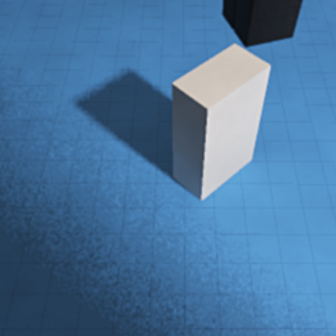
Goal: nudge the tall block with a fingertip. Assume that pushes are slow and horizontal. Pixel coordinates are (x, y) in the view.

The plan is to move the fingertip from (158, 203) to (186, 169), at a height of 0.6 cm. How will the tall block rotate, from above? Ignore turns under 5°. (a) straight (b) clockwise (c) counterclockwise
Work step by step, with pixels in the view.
In the view, it goes mostly up.
The center of mass is at (217, 126). Projected to the push's height, it's at (213, 163).
The push's line passes left of the center of mass.
Pushing up, left of the center of mass, turns it clockwise.
Answer: b
